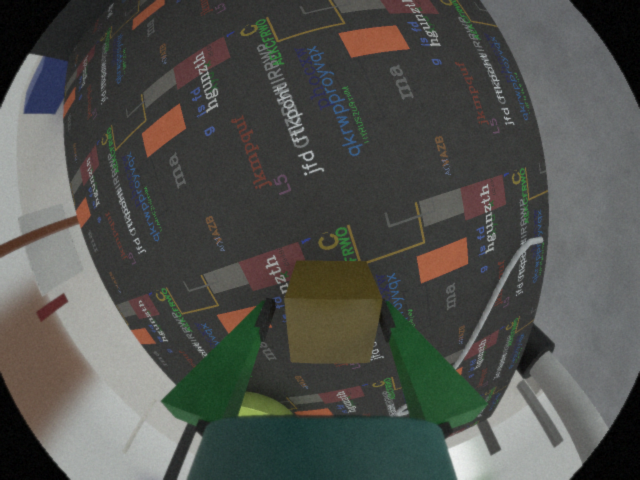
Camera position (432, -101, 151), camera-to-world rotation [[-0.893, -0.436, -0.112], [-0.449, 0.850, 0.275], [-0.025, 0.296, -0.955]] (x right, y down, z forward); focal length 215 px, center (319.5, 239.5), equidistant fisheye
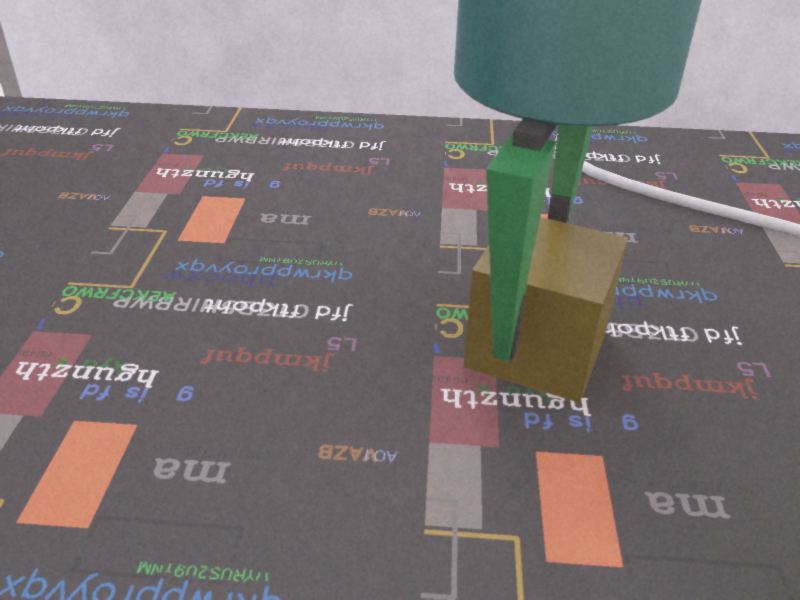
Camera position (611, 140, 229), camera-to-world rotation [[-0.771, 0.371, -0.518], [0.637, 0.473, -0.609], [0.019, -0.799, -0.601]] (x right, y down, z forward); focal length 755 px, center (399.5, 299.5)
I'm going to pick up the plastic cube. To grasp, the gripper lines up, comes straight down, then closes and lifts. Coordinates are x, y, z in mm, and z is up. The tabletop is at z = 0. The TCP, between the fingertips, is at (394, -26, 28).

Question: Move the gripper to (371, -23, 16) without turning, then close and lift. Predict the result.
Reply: A finger hits the plastic cube on the way in.

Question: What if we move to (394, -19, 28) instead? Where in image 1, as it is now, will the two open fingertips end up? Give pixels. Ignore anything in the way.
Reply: (272, 310) and (369, 311)

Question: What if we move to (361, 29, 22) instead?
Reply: (289, 357) and (368, 357)

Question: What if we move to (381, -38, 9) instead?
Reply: (301, 285) and (391, 284)

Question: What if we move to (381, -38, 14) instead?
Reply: (301, 288) and (393, 287)

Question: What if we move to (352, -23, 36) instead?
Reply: (326, 335) and (418, 330)

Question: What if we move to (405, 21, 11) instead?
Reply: (249, 324) and (329, 328)
